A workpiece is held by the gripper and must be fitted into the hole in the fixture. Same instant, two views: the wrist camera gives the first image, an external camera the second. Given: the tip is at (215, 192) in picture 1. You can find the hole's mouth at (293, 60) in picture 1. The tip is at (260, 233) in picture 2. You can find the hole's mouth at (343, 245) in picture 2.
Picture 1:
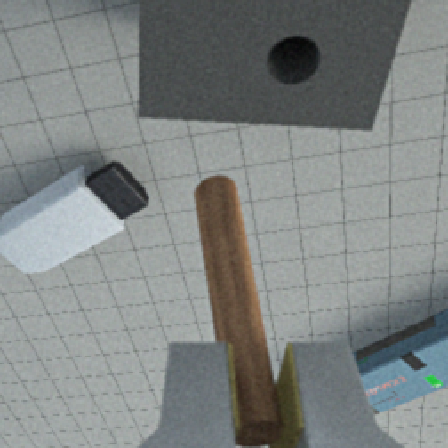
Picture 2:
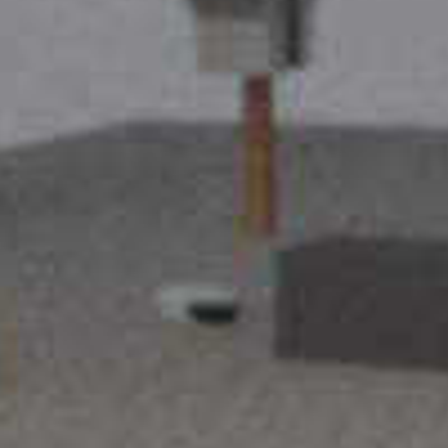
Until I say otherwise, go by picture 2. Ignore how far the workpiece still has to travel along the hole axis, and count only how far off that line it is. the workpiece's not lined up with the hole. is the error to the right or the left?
to the left

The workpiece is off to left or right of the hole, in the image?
Left

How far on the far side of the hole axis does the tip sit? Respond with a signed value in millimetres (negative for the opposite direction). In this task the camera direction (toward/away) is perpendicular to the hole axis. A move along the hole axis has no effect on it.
20

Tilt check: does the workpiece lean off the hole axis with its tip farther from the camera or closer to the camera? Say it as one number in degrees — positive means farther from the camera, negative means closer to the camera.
8
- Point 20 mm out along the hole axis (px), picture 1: (295, 137)
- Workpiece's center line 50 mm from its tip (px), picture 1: (250, 397)
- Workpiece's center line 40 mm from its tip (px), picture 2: (257, 94)
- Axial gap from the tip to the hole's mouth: 1 mm
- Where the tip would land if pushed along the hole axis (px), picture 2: (260, 236)
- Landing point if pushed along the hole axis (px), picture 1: (215, 189)

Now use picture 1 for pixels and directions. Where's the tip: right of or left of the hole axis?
Left

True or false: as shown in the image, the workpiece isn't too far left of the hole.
False

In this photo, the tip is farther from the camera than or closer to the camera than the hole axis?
Farther

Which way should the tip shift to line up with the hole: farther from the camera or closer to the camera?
Closer
